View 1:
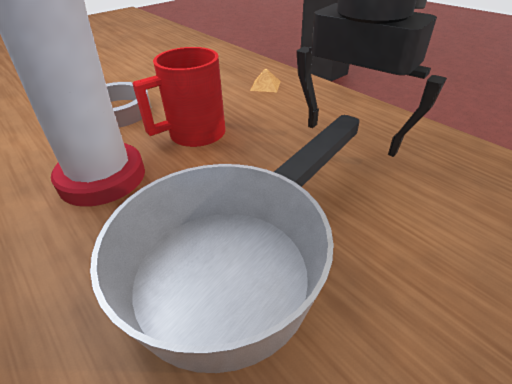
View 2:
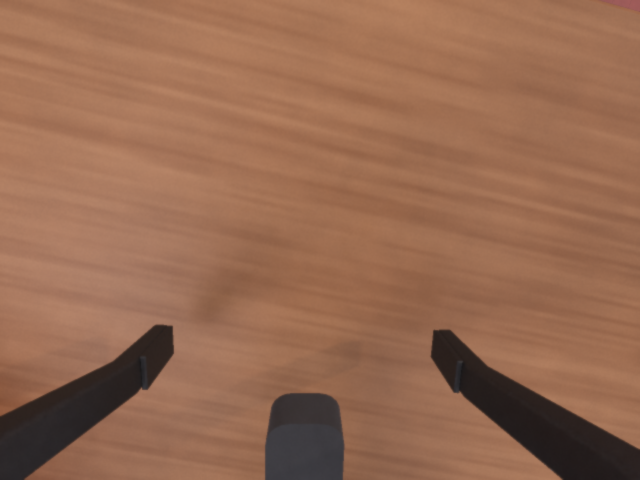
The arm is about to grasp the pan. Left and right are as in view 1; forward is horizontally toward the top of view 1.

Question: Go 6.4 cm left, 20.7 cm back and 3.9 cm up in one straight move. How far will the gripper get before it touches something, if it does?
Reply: About 10.2 cm
